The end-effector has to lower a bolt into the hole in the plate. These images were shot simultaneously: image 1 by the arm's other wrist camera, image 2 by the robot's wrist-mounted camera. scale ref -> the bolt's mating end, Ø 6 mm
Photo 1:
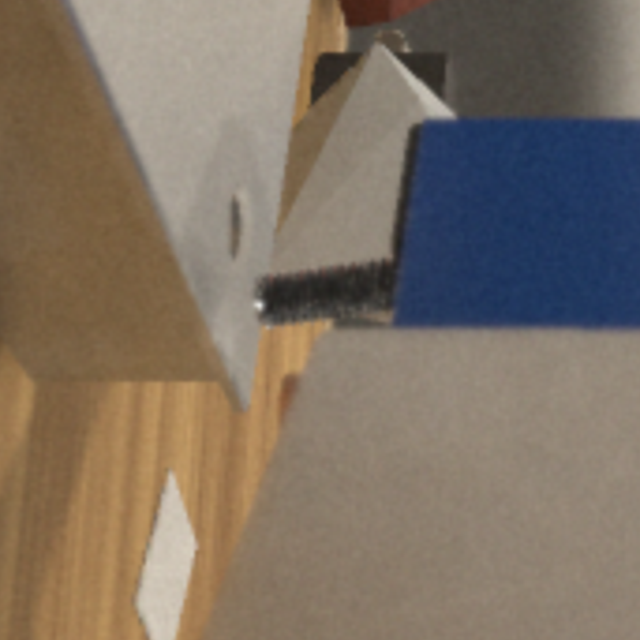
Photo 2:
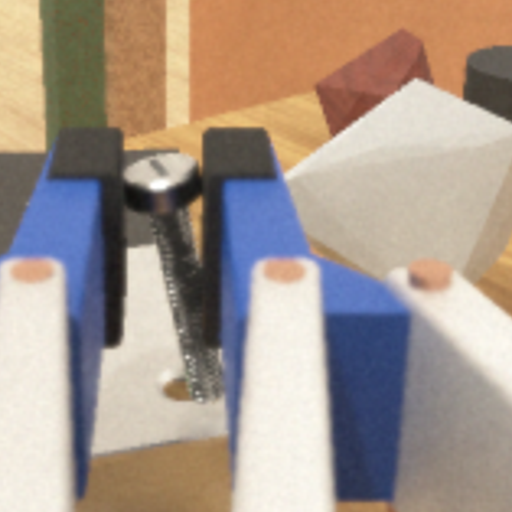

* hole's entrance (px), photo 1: [241, 227]
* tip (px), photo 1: [263, 301]
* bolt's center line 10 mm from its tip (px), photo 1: [354, 288]
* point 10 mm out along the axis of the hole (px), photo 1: [333, 227]
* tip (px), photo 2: [208, 393]
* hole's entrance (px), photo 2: [186, 384]
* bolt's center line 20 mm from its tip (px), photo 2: [183, 281]
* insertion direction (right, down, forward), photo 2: [0.00, 0.91, 0.41]
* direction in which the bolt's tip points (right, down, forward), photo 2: [0.19, 0.90, 0.40]
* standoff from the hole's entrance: 3.3 mm
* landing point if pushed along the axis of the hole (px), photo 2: [208, 411]
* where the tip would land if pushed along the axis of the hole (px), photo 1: [231, 301]
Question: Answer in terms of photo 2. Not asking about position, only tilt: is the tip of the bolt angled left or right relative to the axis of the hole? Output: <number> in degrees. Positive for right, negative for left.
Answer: 11
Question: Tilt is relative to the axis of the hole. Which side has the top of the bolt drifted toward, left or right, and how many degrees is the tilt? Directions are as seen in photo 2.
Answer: Left, 11°
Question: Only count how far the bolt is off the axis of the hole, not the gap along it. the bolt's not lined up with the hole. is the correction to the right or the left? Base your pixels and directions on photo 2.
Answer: to the left
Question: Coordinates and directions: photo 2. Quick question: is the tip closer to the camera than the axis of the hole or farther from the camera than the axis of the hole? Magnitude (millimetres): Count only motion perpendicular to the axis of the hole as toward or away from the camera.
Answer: 7.9 mm closer
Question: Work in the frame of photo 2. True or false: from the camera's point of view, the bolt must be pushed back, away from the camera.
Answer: True
